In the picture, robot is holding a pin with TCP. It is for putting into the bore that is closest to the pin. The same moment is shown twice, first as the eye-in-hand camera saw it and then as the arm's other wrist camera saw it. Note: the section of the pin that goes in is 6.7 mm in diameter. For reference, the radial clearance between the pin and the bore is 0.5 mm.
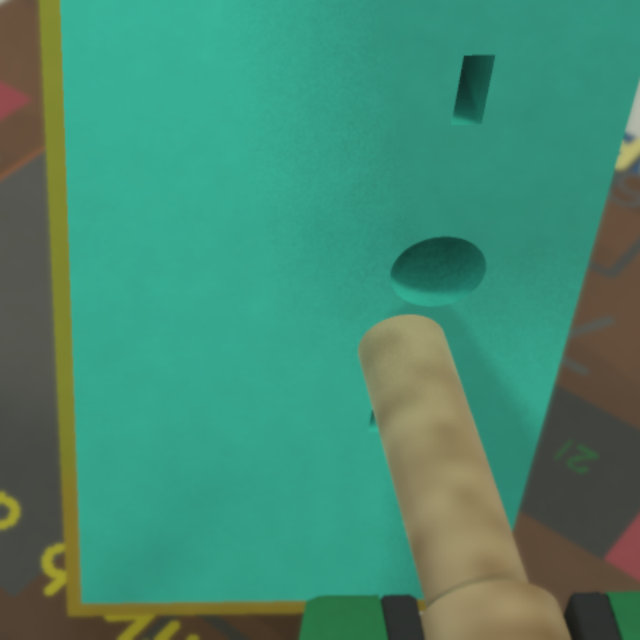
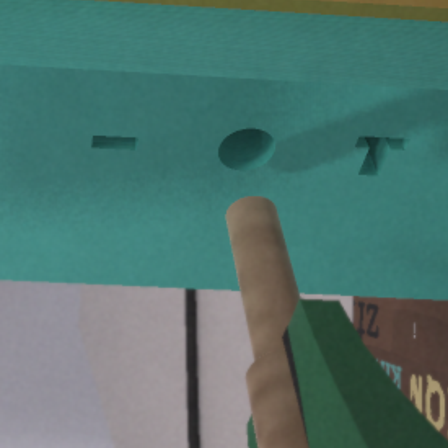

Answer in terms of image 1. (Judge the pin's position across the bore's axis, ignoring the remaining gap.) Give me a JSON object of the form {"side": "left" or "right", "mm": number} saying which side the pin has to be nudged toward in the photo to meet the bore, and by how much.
{"side": "right", "mm": 4}

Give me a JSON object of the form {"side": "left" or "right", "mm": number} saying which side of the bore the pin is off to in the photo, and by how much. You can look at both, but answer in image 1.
{"side": "left", "mm": 4}

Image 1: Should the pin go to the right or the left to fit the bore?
It should go to the right.

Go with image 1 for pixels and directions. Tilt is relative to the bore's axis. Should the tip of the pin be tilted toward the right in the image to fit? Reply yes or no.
yes

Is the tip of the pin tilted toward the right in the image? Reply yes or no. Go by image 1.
no
